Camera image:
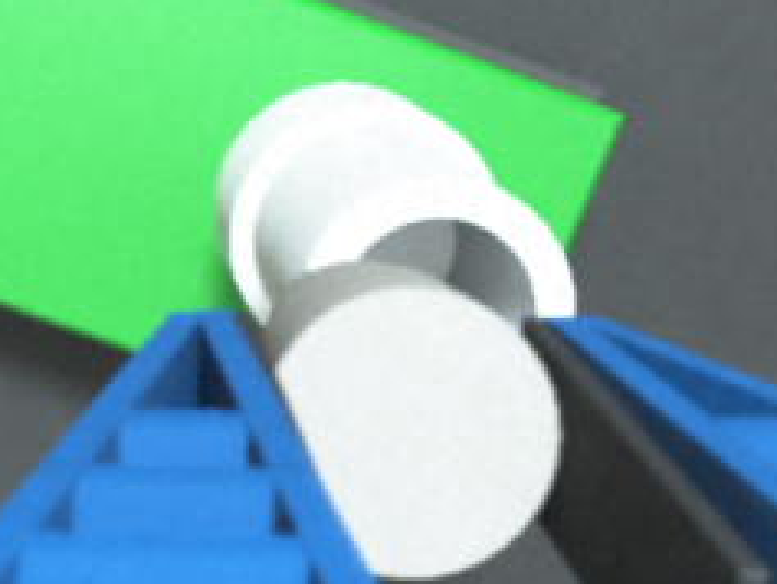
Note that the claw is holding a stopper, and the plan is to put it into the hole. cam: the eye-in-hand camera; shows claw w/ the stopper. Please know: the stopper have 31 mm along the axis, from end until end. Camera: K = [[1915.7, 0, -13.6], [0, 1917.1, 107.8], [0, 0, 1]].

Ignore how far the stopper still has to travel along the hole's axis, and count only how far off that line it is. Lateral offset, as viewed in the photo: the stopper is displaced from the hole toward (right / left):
Left

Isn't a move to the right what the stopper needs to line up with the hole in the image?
Yes

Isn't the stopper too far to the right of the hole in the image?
No

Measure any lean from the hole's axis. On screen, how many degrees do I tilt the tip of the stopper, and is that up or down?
5°, up

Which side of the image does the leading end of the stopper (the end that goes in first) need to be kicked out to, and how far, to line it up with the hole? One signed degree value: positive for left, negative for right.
4°

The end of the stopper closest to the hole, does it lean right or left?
It leans right.

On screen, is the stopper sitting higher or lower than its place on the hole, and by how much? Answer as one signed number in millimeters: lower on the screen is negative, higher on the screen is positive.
+2 mm

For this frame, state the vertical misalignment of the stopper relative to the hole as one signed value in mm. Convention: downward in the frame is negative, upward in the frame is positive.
+2 mm

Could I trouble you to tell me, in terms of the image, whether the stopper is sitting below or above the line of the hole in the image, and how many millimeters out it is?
Above, 2 mm
